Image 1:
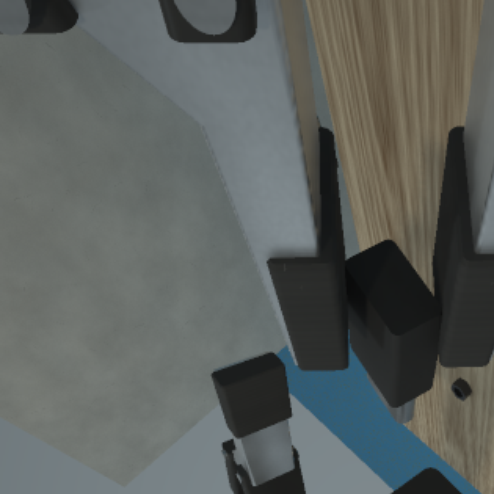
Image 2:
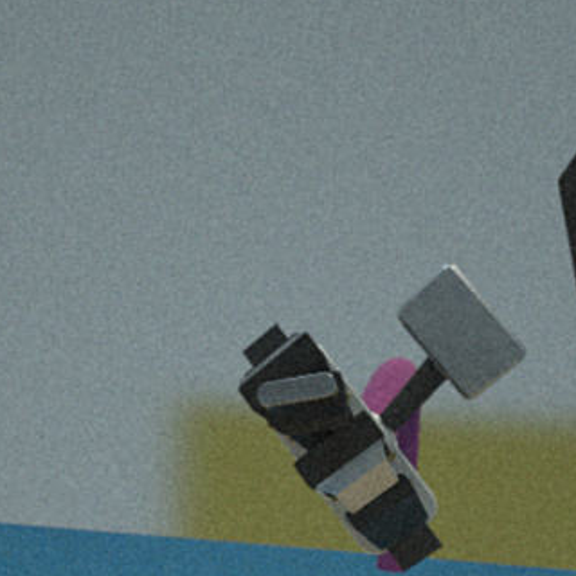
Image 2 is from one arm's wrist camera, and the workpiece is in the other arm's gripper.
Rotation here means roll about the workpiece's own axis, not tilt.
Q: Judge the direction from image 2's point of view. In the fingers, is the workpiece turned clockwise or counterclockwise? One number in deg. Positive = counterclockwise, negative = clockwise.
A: -29
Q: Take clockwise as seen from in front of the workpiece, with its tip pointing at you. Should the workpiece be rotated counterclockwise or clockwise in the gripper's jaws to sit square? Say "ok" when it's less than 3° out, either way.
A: Counterclockwise
